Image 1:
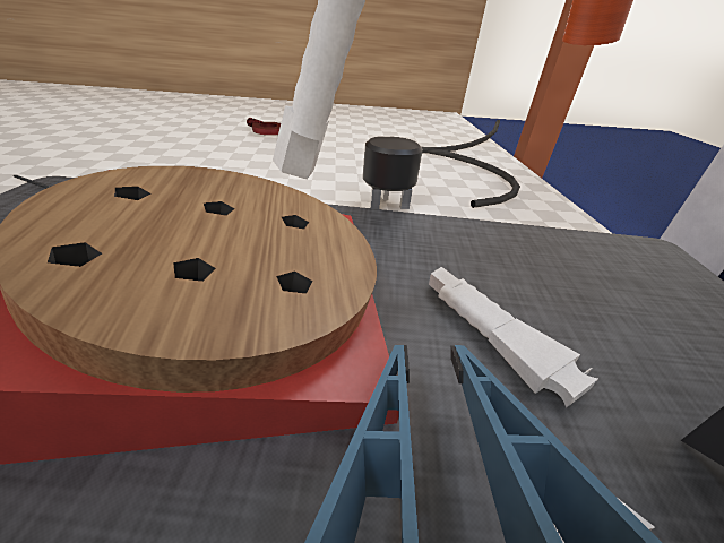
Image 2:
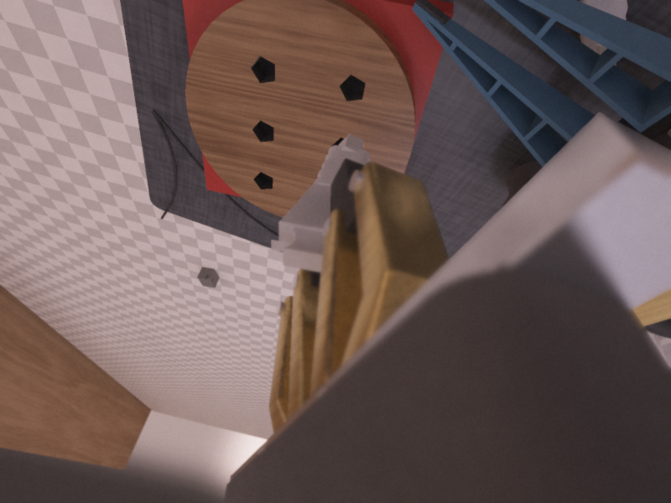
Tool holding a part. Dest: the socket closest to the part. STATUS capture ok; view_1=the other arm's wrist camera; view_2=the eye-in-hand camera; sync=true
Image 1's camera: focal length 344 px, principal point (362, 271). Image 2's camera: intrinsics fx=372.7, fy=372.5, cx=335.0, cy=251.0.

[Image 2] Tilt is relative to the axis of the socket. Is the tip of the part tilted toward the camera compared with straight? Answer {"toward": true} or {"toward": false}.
{"toward": false}

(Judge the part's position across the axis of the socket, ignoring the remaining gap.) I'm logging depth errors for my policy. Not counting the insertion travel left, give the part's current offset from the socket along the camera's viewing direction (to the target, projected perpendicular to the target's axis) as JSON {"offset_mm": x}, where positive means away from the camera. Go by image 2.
{"offset_mm": 6}

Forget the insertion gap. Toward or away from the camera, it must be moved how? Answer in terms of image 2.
Toward the camera

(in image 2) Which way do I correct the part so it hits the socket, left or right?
left

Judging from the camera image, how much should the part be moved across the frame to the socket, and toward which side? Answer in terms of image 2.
8 mm toward the left
